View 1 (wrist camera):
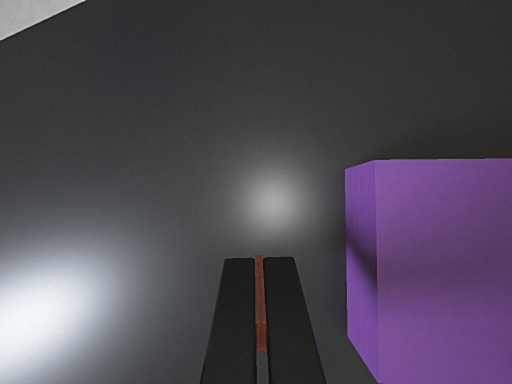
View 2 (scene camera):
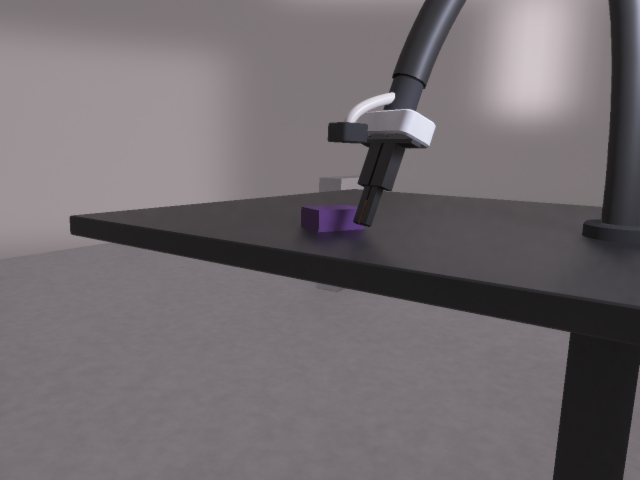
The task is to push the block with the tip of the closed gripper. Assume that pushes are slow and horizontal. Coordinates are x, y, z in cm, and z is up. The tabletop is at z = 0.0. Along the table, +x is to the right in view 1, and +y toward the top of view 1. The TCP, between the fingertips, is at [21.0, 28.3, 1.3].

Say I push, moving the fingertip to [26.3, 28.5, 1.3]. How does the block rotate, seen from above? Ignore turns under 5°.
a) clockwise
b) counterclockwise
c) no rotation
c

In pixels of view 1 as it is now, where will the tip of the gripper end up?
[389, 260]

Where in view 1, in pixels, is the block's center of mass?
[419, 259]

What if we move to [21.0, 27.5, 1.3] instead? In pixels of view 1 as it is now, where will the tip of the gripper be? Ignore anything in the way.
[259, 284]

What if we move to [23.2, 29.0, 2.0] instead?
[317, 251]

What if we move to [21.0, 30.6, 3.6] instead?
[259, 212]

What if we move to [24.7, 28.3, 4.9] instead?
[399, 304]

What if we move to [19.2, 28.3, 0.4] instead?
[217, 260]

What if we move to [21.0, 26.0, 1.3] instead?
[259, 323]
